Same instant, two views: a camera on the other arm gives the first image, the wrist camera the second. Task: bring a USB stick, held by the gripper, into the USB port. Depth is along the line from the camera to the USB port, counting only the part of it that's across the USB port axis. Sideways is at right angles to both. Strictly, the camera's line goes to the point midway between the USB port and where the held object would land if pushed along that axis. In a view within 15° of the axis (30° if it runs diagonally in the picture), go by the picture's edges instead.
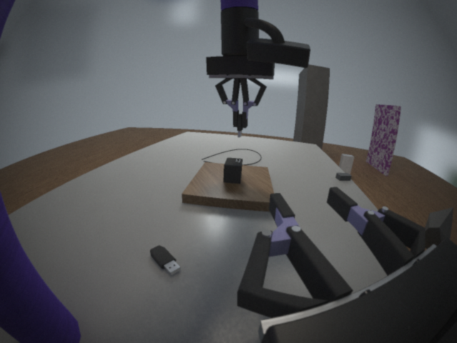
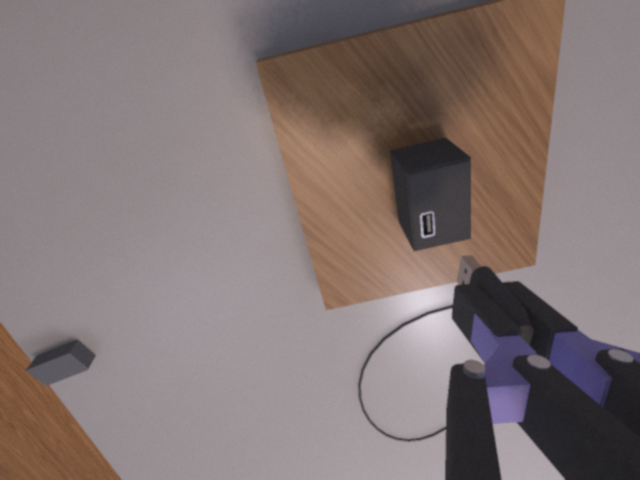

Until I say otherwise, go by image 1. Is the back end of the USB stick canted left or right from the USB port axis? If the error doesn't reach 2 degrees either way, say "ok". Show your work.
Leading end at (239, 136)
30 mm back along its center line: (240, 119)
If it were straight, that would be at (240, 119)
The difference has a component of 0.0 px left
At about 0.59 px/mm, that's 0.0 / 0.59 = 0.0 mm
Its back end leans asin(0.0 / 30) = 0° that way
Answer: ok

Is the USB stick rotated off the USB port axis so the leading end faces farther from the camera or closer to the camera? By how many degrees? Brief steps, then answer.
If it were straight, the USB stick would be seen about 80° from end-on
It's seen about 77° from end-on
Its back end leans 80 - 77 = 3° closer to the camera, so its leading end points farther from the camera
Answer: farther, 3 degrees

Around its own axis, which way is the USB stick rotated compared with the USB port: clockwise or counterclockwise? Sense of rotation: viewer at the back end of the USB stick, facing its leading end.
clockwise

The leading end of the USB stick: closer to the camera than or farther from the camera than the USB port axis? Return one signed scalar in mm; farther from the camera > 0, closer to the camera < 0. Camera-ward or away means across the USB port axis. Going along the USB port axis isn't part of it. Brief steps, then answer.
Image 1: leading end at (239, 136), USB port at (238, 160)
Image 2: leading end at (464, 268), USB port at (427, 224)
Let g be the gap along the axis, d the offset away from image 1's camera, and s the offset to the right in image 1
s ≈ -0.1 mm
In image 1 it looks 41.0 mm out along the axis: 0.95 g + 0.3 d = 41.0
In image 2 it looks 21.5 mm out along the axis: 0.59 g + 0.76 d - 0.29 s = 21.5
Solving: g = 45.4 mm, d = -7.0 mm
Answer: -7.0

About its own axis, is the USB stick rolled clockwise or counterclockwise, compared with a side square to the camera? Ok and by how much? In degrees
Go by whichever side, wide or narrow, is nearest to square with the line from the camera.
Unclear from this view: probably between 28 degrees clockwise and 39 degrees counterclockwise. I'd look again from closer, or from another side.
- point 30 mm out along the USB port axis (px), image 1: (239, 144)
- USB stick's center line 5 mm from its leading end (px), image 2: (469, 275)
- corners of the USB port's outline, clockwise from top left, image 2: (421, 215), (432, 212), (433, 234), (423, 236)
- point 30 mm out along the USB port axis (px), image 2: (450, 259)
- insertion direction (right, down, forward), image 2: [-0.08, -0.51, 0.85]
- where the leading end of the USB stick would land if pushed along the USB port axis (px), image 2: (426, 213)
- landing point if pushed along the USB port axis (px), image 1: (238, 161)

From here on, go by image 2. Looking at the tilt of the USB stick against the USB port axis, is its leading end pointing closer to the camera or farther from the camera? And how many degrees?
farther, 3 degrees
